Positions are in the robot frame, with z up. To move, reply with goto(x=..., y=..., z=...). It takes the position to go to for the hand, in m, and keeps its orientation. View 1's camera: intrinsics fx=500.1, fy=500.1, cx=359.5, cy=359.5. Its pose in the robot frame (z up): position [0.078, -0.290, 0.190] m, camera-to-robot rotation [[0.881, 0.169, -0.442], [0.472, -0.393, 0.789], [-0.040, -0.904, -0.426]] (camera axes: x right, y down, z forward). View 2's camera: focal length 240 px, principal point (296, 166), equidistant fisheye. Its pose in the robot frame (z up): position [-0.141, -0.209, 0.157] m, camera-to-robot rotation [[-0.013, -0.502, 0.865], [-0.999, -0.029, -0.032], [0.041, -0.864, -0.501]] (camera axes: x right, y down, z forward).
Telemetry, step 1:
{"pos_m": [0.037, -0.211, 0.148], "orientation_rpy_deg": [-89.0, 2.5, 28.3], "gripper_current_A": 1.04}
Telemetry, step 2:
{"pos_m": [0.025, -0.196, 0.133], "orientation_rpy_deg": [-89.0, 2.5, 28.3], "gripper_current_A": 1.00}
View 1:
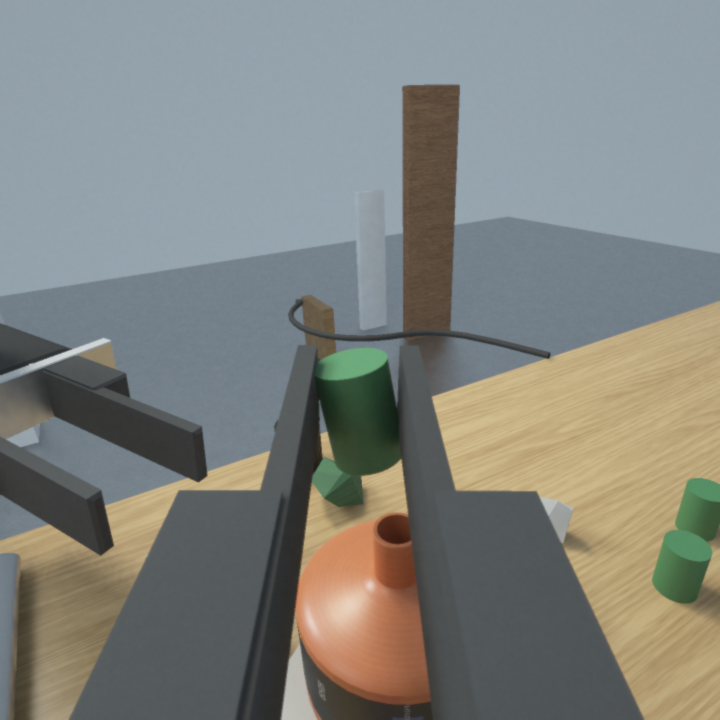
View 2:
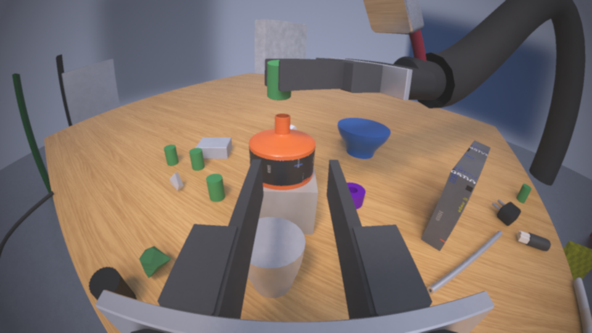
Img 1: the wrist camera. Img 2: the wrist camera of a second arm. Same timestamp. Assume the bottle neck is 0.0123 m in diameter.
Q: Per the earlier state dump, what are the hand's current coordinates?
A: [0.025, -0.196, 0.133]
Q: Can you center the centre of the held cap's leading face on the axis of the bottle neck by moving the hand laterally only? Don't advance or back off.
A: goto(x=0.033, y=-0.199, z=0.133)
